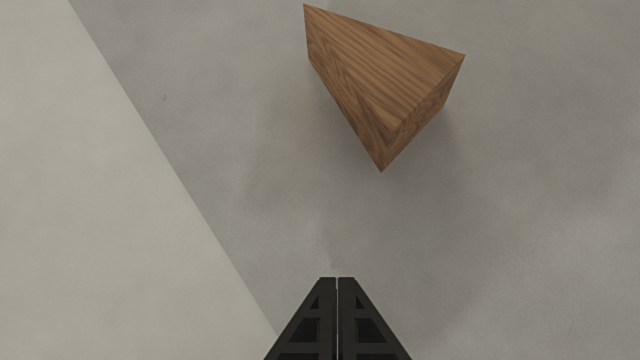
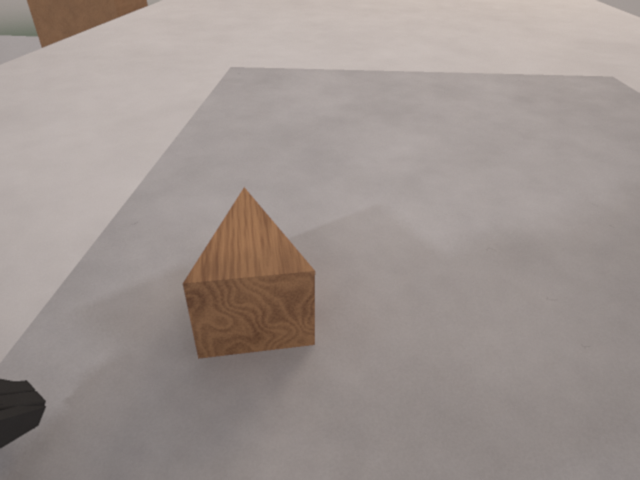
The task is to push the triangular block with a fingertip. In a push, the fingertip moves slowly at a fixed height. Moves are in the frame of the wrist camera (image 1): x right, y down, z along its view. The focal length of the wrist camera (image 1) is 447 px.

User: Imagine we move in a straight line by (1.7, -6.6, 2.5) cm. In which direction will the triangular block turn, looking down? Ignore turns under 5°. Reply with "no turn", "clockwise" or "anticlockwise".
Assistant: anticlockwise

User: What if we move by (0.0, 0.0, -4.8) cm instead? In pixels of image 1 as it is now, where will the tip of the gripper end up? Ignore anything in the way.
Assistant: (345, 339)
